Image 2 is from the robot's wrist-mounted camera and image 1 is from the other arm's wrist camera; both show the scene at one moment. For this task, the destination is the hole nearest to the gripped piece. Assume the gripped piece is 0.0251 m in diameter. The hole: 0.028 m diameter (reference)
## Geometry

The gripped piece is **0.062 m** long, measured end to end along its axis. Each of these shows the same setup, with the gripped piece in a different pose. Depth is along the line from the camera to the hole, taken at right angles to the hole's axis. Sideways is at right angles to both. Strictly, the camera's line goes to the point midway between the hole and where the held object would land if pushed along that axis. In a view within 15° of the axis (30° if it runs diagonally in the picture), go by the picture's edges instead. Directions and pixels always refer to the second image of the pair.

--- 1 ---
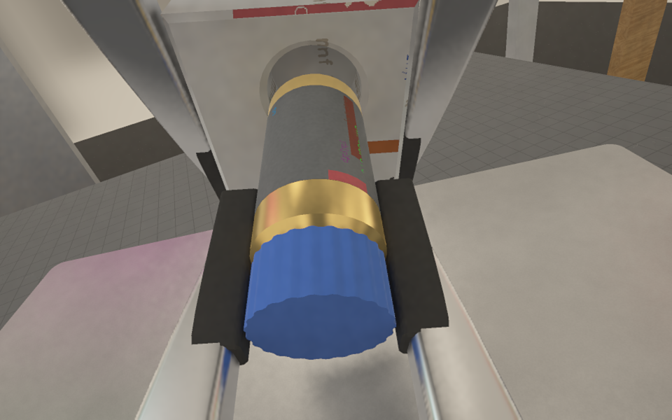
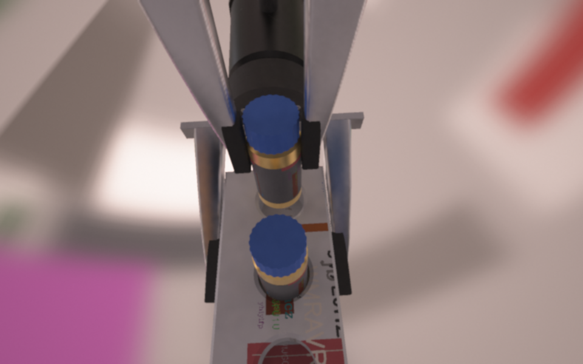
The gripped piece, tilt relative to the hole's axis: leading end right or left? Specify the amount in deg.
0°
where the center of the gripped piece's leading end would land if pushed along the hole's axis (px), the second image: (281, 198)

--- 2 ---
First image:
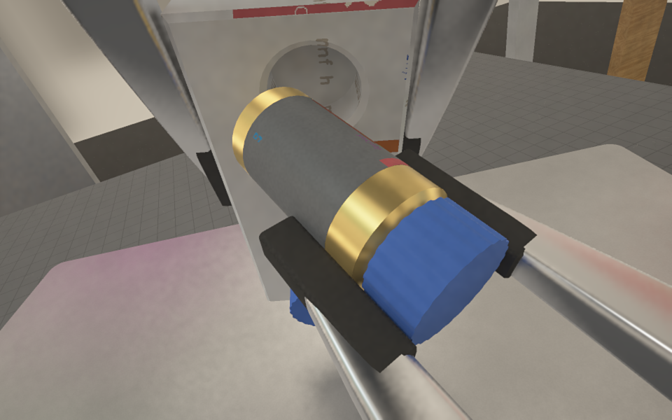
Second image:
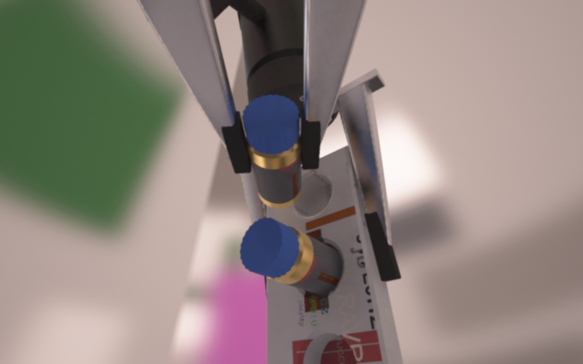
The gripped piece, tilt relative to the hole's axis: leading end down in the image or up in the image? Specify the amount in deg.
down, 24°
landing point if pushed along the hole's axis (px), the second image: (295, 200)
